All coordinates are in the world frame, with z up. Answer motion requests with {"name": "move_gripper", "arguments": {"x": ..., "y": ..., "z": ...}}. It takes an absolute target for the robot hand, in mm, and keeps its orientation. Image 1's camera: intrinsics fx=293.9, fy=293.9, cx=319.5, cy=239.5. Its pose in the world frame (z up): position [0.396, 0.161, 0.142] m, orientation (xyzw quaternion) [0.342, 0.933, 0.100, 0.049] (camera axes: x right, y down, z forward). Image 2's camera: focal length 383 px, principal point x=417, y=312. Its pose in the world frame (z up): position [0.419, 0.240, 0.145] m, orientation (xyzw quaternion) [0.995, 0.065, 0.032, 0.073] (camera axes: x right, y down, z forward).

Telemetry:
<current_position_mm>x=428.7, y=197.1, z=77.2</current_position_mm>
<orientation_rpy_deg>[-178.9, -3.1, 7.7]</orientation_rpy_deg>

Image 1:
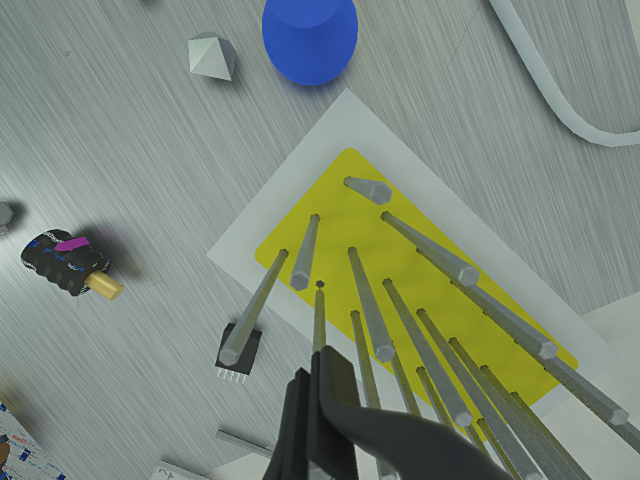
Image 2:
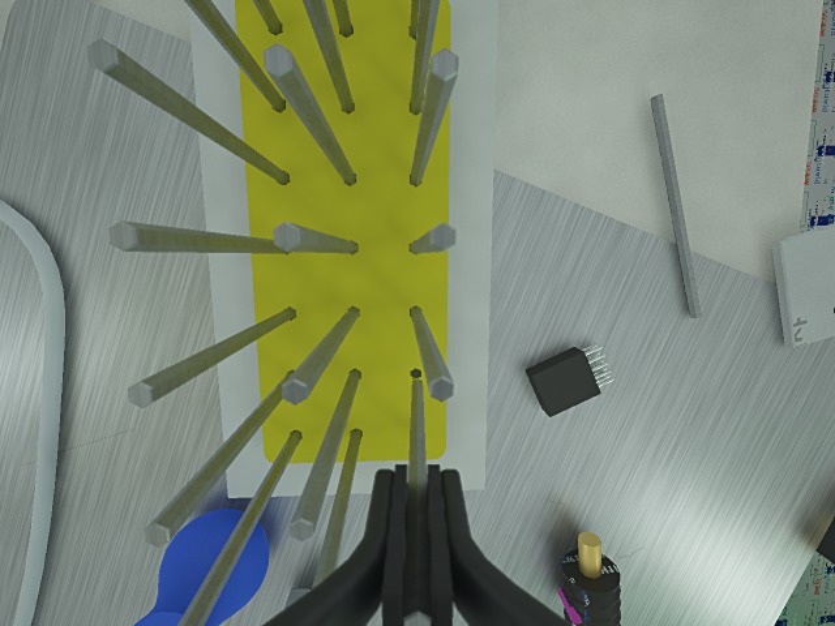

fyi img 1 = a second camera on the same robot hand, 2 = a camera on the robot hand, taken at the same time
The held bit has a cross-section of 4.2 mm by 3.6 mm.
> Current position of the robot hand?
x=428.7, y=197.1, z=77.2
